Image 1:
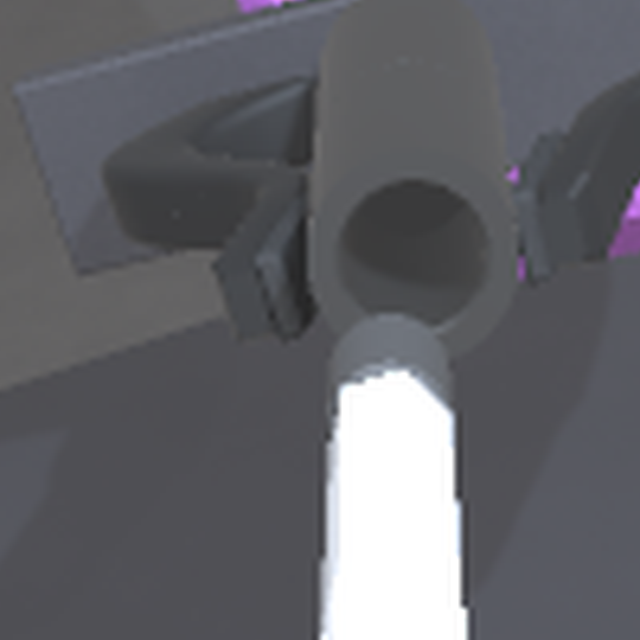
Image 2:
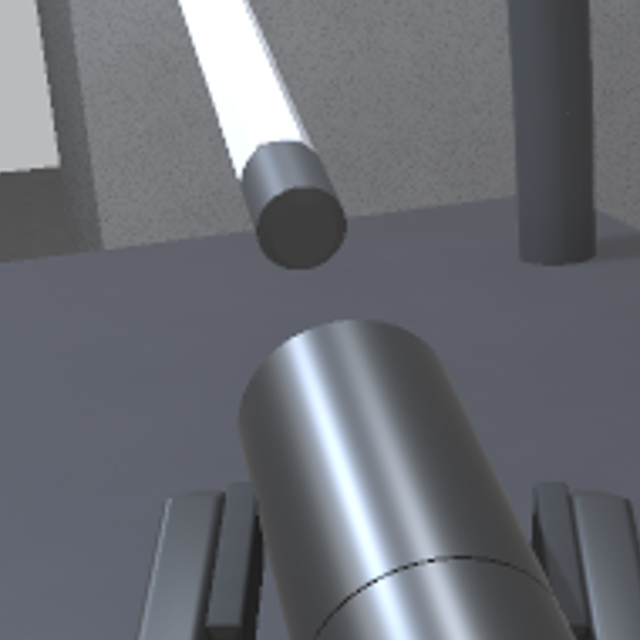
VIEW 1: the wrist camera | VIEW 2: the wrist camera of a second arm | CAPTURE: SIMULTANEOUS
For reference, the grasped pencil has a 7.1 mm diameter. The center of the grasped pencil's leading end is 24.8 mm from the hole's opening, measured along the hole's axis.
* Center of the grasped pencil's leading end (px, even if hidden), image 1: (389, 369)
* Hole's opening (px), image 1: (413, 260)
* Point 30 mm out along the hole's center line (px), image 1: (417, 407)
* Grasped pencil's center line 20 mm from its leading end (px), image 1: (390, 486)
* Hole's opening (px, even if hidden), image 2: (347, 416)
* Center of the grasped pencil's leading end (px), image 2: (304, 234)
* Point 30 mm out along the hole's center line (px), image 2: (276, 219)
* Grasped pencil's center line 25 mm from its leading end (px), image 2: (257, 114)
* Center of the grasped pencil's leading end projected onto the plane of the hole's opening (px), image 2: (368, 401)
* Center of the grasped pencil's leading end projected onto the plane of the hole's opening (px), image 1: (388, 251)

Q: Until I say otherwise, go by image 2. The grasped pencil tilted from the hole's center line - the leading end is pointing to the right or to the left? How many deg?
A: 0°

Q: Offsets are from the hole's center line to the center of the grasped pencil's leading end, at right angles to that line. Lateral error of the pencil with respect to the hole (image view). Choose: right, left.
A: Right

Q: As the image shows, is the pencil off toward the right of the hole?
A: Yes

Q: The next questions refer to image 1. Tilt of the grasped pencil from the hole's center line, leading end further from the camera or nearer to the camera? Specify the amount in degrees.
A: 0°

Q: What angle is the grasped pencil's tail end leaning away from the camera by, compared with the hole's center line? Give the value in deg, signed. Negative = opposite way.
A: 0

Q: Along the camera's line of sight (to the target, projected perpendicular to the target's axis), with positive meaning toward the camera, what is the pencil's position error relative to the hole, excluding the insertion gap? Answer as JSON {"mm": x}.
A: {"mm": 0.6}

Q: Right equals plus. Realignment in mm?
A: 1.6 mm

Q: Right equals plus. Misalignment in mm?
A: -1.6 mm
